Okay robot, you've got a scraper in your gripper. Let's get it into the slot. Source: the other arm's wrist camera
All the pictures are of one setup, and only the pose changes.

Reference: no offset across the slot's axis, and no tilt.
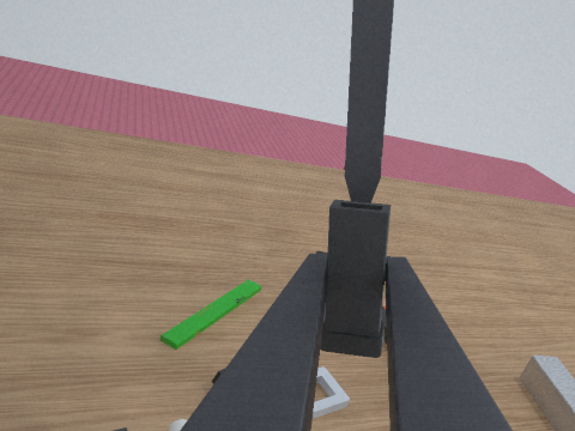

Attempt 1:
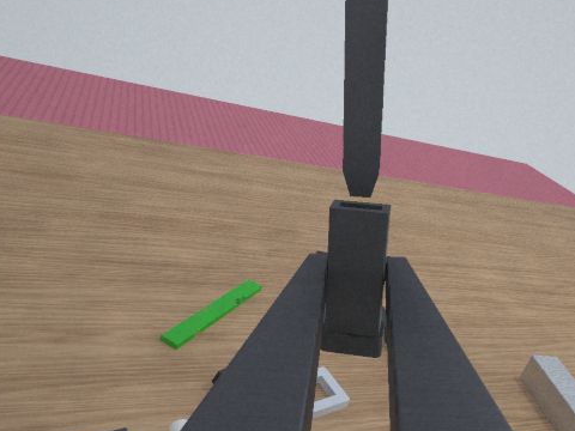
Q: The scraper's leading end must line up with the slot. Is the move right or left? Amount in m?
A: Right, 0.0003 m
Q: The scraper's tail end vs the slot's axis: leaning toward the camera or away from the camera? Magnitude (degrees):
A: Toward, 4°
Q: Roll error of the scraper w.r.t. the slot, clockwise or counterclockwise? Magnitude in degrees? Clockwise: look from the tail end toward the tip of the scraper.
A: 0°
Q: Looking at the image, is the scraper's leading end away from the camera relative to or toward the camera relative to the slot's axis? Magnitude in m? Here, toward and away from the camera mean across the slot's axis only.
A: Toward, 0.0027 m
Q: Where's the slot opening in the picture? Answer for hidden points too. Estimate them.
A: (360, 206)
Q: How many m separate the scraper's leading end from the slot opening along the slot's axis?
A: 0.0040 m

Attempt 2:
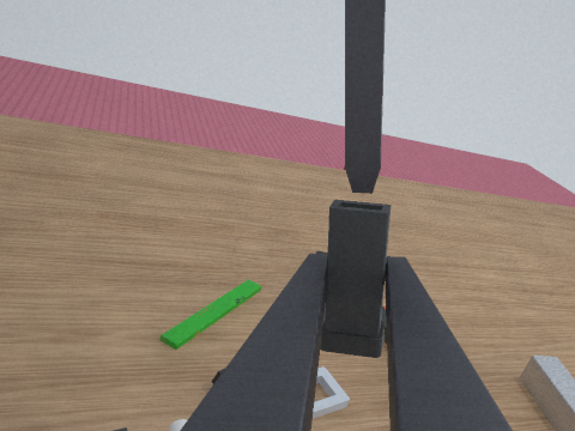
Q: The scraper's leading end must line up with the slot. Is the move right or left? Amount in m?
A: Left, 0.0003 m
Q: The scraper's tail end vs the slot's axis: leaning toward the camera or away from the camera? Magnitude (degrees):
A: 0°
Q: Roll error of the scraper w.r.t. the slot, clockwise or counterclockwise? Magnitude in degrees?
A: Clockwise, 3°
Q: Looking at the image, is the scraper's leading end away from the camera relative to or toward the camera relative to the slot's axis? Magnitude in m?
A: Away, 0.0016 m
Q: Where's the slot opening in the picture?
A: (360, 206)
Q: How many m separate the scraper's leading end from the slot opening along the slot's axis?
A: 0.0041 m

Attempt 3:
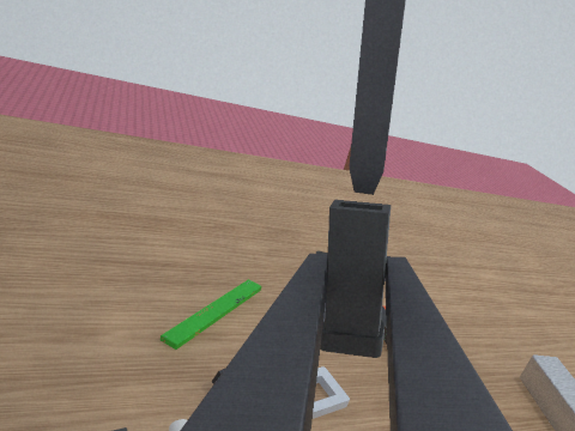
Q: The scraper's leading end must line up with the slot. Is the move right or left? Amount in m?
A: Left, 0.0007 m
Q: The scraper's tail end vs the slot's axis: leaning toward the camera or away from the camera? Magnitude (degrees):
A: Toward, 3°
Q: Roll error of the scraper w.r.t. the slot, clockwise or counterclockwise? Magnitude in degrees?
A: 0°
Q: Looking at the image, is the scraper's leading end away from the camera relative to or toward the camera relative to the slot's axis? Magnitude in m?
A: Away, 0.0057 m
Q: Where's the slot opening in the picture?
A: (360, 206)
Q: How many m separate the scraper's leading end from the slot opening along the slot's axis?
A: 0.0028 m

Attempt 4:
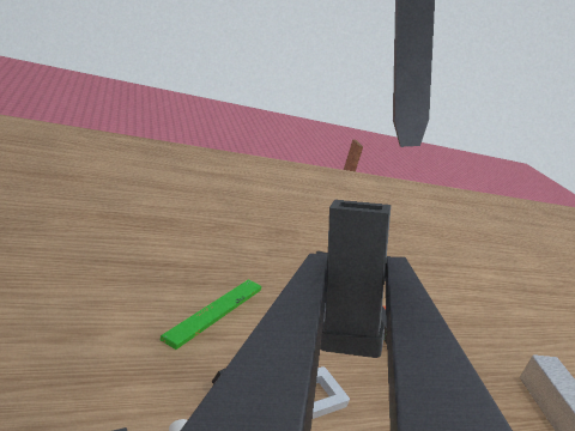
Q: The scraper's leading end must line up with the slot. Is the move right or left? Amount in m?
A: Left, 0.0140 m
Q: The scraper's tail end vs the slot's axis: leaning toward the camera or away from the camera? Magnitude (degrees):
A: 0°
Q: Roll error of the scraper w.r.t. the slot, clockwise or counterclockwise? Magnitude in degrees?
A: Counterclockwise, 25°
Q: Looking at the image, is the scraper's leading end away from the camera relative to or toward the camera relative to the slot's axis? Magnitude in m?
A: Away, 0.0033 m
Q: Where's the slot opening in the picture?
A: (360, 206)
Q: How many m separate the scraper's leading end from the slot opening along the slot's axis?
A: 0.0196 m

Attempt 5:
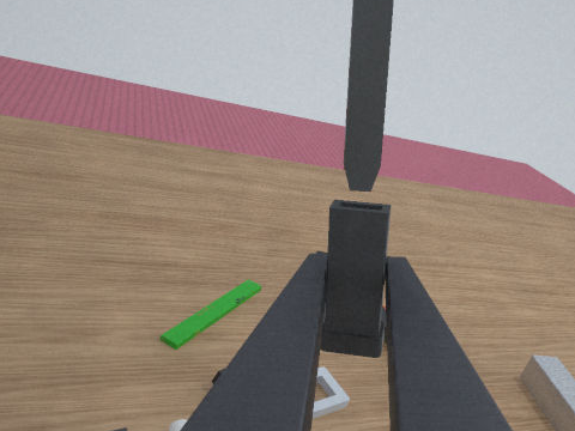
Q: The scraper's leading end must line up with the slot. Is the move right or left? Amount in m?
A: Right, 0.0005 m
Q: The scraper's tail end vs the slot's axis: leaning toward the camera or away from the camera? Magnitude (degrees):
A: Away, 8°
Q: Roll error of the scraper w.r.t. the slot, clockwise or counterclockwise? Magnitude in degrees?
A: Counterclockwise, 15°
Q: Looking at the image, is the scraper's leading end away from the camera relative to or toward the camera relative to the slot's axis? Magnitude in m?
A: Toward, 0.0055 m
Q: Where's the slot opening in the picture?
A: (360, 206)
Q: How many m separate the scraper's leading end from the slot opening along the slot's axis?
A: 0.0065 m
